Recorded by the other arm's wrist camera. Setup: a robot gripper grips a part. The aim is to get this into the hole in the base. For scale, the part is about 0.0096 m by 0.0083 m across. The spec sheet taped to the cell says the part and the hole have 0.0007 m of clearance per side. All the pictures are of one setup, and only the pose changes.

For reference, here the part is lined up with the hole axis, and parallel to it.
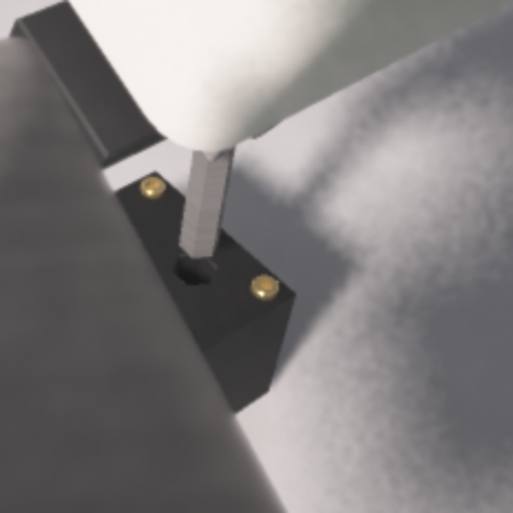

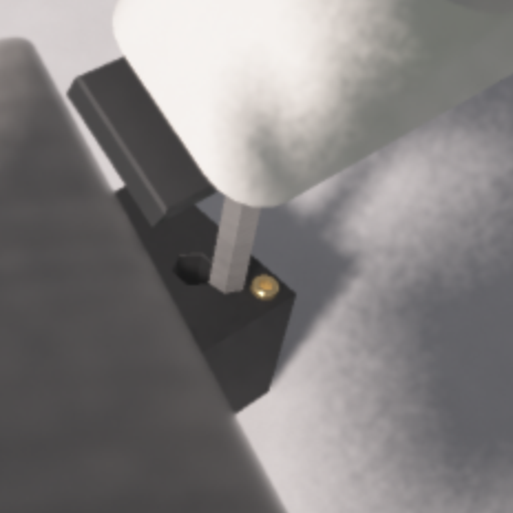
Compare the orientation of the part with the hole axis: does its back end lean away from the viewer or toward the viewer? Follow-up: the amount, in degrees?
3 degrees away
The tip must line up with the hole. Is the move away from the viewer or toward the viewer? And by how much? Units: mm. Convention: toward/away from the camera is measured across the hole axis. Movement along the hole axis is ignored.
1.7 mm away

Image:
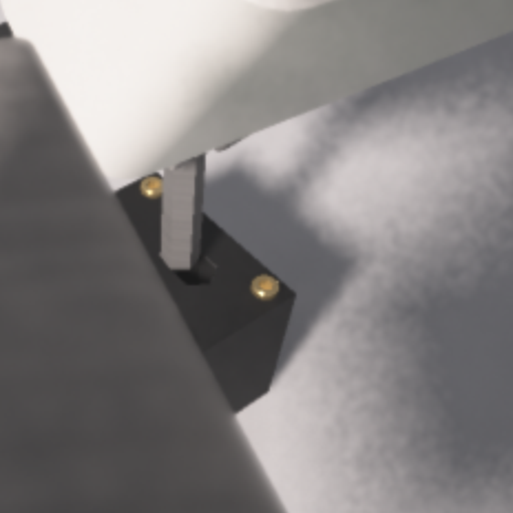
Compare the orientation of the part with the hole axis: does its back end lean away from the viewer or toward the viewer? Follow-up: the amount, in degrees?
3 degrees away
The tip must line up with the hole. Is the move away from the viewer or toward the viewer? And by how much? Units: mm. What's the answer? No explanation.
0.7 mm toward

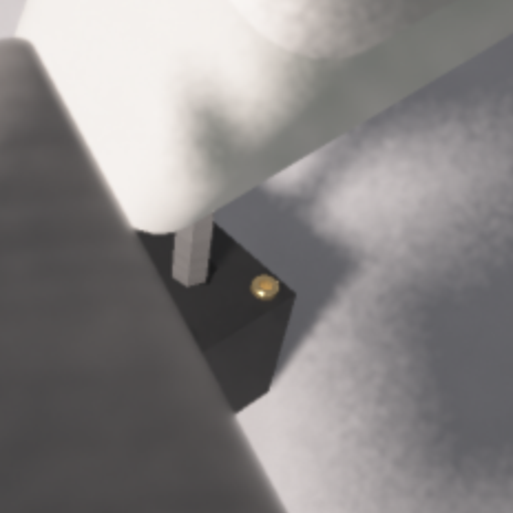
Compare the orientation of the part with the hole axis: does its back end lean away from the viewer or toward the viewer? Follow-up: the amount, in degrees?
2 degrees toward
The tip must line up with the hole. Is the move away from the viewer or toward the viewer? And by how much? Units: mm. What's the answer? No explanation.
2.0 mm away

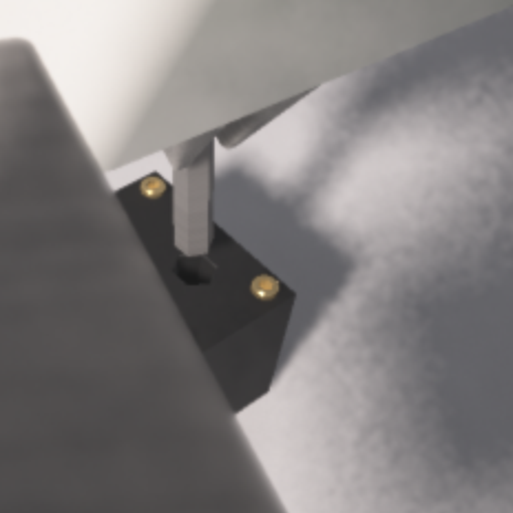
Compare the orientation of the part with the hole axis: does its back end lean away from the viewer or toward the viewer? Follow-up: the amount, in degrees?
6 degrees toward
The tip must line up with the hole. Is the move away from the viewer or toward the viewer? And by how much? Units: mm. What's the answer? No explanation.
1.2 mm toward

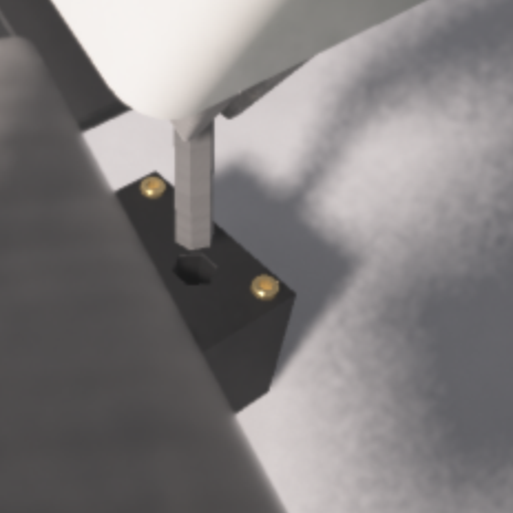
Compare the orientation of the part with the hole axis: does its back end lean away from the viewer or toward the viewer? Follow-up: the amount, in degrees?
5 degrees away
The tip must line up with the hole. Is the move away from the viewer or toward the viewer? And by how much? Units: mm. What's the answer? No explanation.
1.2 mm toward

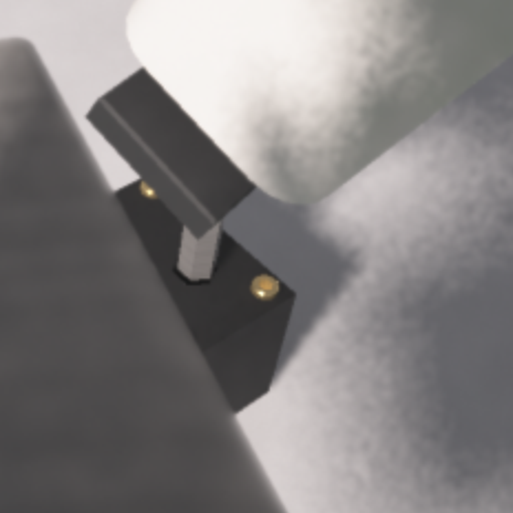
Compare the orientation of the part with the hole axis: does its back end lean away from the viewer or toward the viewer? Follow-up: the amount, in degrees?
0 degrees
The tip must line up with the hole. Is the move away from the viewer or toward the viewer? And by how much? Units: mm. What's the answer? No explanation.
0.3 mm away

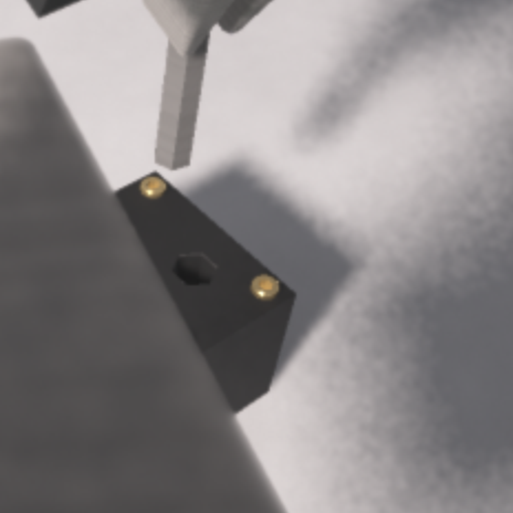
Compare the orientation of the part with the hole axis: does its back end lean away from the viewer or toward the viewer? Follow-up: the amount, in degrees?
1 degree away
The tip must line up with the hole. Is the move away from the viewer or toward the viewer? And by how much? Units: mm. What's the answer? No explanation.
8.4 mm toward
